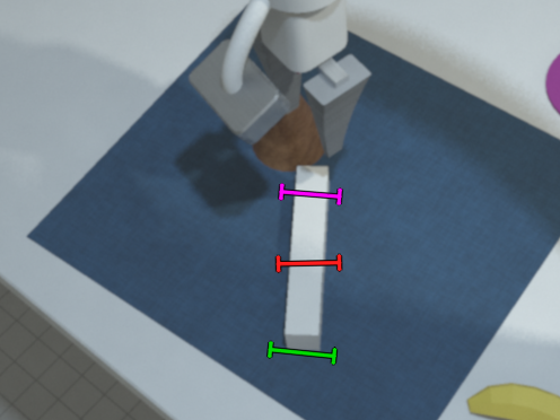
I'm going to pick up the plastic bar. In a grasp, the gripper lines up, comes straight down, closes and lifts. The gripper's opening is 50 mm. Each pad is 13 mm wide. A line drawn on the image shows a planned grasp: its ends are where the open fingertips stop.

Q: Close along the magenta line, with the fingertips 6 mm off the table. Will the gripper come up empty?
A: No
